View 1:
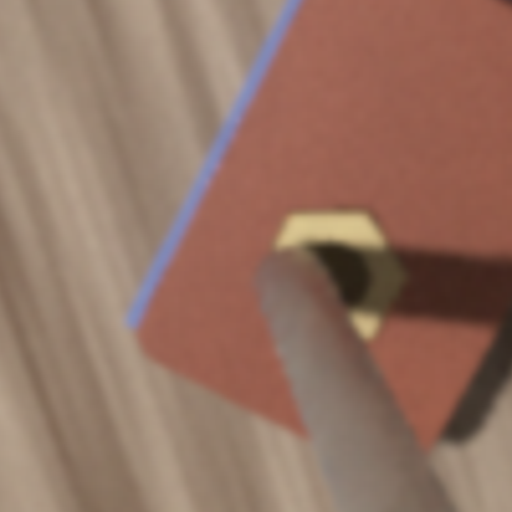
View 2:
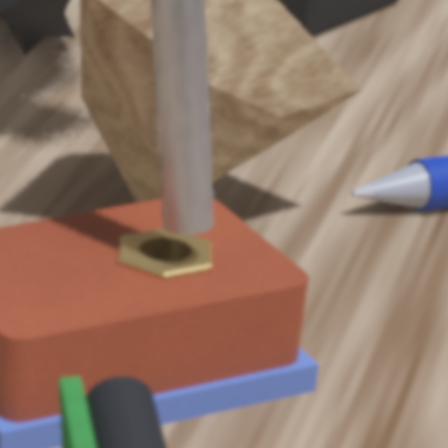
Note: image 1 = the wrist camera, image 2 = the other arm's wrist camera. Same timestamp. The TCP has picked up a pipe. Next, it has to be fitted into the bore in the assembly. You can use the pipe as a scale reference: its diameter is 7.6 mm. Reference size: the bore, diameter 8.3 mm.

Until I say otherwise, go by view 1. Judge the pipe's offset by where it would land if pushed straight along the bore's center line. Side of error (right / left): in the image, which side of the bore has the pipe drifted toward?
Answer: Left

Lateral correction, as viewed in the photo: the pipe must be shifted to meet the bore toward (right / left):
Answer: Right

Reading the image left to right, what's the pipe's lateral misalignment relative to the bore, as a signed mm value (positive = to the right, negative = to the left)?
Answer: -4.0 mm

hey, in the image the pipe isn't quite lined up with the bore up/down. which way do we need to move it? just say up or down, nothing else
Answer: down

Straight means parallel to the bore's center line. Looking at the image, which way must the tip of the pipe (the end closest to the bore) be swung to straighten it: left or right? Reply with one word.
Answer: right

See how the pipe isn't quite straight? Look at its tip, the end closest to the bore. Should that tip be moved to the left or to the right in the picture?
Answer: Right

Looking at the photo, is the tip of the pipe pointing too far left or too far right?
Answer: It's pointing too far left.
